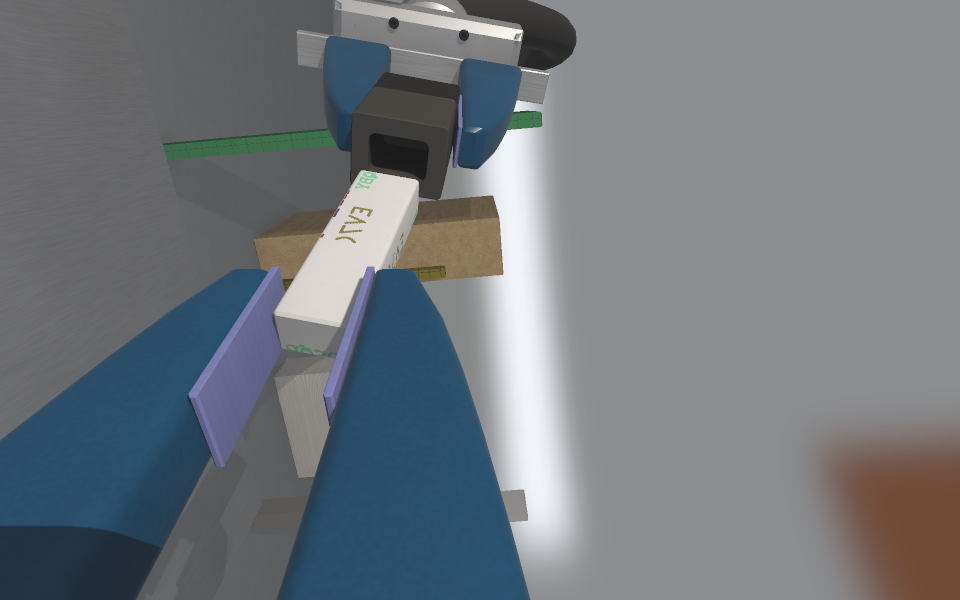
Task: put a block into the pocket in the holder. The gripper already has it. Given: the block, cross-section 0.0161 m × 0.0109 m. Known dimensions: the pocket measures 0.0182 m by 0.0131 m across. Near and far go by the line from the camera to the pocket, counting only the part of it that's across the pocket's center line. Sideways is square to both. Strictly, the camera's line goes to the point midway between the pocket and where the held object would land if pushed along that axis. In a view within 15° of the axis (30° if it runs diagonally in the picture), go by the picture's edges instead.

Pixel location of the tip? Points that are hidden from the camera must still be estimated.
(389, 191)
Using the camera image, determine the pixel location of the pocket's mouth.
(397, 158)
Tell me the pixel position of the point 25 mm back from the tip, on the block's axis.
(361, 247)
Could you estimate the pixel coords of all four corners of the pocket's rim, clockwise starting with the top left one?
(369, 131), (429, 142), (425, 182), (367, 173)
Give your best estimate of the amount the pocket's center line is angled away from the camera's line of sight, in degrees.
24
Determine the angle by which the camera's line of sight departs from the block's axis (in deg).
36
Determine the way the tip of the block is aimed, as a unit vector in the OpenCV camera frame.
[0.14, -0.67, 0.72]
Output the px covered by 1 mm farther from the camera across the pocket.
3.0
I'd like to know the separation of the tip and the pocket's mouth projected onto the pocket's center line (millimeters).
23.5
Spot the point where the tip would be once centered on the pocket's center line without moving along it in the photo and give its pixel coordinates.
(383, 190)
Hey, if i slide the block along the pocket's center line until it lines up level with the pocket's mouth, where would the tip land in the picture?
(403, 159)
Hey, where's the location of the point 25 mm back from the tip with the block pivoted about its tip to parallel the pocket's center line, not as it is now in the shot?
(370, 236)
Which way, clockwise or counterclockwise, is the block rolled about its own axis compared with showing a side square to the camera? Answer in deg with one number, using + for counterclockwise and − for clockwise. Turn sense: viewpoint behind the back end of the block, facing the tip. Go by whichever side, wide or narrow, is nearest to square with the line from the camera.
23
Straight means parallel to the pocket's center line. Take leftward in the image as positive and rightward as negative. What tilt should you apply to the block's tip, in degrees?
2°
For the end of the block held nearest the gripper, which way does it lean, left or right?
left
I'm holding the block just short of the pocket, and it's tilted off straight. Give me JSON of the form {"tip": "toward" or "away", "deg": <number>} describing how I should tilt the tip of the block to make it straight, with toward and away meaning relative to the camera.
{"tip": "away", "deg": 9}
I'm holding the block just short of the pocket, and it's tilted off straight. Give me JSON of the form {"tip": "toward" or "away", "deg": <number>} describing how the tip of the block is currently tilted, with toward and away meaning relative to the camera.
{"tip": "toward", "deg": 9}
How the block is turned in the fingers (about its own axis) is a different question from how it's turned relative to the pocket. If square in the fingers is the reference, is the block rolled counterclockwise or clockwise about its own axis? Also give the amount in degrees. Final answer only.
6° clockwise
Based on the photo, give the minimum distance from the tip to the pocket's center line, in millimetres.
1.7
